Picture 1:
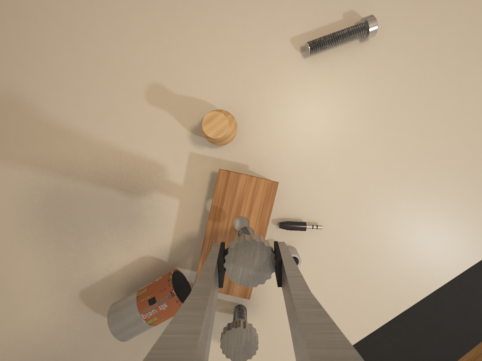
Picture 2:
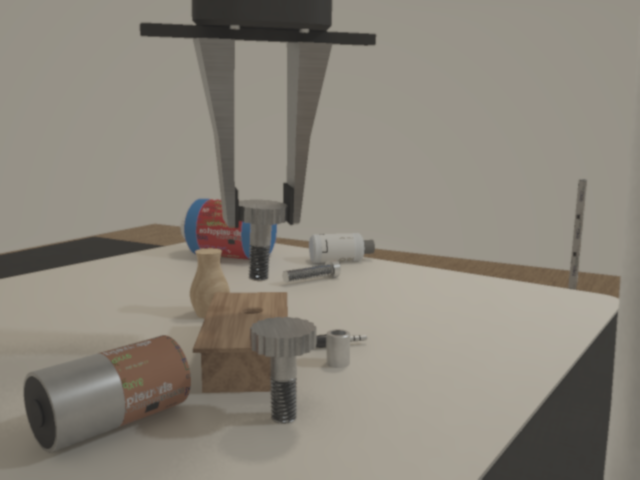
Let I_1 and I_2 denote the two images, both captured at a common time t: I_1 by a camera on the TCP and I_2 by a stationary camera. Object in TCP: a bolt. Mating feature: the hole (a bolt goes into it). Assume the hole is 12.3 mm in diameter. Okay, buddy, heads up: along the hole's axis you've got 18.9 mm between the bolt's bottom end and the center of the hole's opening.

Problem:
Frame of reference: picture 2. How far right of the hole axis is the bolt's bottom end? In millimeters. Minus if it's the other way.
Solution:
4
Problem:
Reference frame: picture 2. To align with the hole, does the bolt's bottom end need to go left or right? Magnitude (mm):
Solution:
Left, 4 mm
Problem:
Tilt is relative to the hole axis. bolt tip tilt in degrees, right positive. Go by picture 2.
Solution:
-3.5
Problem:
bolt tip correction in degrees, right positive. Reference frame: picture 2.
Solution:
3.5
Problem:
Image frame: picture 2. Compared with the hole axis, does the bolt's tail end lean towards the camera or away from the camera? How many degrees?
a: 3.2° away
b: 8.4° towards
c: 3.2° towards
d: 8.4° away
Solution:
c
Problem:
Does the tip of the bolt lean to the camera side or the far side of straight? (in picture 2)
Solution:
It leans to the far side, by 3.2°.
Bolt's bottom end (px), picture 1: (246,233)
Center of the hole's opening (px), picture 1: (240,224)
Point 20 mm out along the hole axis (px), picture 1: (240,232)
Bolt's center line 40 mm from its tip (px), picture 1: (249,261)
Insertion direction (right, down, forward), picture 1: [0.02, -0.13, 0.99]
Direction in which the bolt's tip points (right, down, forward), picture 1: [-0.03, -0.19, 0.98]
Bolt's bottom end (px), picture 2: (258,278)
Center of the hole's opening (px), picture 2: (251,310)
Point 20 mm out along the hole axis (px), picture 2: (251,276)
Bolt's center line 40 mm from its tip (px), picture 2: (261,209)
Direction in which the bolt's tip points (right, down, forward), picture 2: [-0.07, 0.96, 0.26]
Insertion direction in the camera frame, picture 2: [-0.01, 0.98, 0.21]
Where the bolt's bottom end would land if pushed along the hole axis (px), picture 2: (258,310)
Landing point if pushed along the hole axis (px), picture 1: (246,225)
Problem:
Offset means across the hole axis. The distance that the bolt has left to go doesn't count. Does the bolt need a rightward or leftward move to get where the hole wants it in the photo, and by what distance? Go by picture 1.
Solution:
Leftward, 4 mm
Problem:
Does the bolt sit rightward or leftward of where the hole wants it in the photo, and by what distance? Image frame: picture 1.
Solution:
Rightward, 4 mm
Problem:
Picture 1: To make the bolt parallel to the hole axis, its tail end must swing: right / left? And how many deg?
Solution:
Left, 3.0°
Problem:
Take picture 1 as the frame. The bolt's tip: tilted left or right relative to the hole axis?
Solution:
Left
